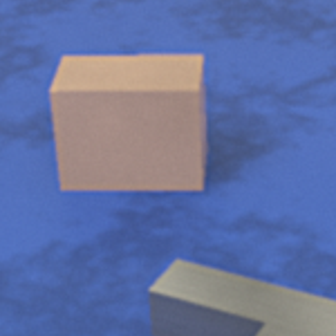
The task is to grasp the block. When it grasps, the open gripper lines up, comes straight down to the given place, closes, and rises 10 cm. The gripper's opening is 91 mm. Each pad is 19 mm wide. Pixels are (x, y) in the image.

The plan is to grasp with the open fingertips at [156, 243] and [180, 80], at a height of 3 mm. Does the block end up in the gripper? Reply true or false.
true
